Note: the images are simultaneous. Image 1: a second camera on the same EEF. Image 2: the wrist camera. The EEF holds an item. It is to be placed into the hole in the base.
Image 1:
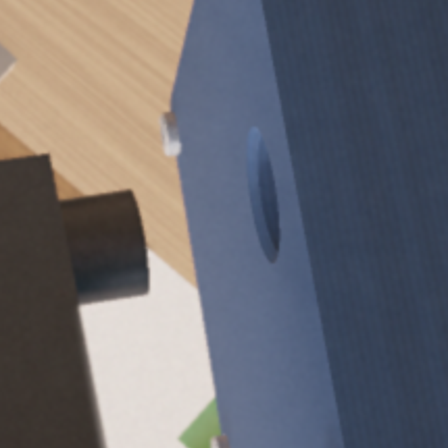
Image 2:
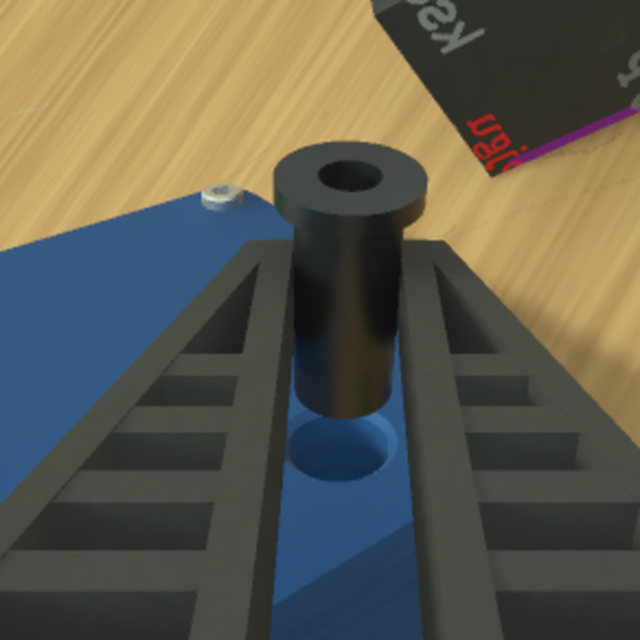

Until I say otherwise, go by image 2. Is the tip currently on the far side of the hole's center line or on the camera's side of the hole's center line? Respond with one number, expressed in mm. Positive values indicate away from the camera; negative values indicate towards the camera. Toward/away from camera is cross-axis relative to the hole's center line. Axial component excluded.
-5.9
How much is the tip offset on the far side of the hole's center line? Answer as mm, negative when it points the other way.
-5.9
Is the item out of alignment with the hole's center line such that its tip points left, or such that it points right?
Left
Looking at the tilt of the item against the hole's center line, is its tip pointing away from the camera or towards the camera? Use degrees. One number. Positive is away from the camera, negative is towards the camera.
5
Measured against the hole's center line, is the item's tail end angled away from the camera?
No
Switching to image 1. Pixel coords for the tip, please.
(138, 242)
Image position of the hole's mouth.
(262, 195)
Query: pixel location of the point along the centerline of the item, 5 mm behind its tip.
(77, 251)
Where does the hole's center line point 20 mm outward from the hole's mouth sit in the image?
(31, 227)
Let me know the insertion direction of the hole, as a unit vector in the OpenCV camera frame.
[0.99, -0.14, -0.07]
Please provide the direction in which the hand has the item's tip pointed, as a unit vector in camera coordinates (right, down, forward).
[0.99, -0.15, 0.02]
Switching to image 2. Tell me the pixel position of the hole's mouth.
(338, 440)
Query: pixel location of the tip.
(343, 385)
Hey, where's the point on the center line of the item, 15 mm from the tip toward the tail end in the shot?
(348, 244)
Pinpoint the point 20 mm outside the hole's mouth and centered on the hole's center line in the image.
(337, 268)
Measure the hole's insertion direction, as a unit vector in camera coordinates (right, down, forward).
[0.00, 0.88, 0.48]
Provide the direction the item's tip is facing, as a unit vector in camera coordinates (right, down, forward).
[-0.03, 0.83, 0.55]
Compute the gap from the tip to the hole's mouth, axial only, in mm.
11.4
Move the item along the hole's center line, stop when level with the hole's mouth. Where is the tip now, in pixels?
(343, 481)
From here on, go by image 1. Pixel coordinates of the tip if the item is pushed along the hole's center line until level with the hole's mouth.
(279, 222)
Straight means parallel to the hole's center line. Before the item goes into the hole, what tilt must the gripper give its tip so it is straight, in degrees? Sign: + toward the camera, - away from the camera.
+5°
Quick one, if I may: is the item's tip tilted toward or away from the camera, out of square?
Away
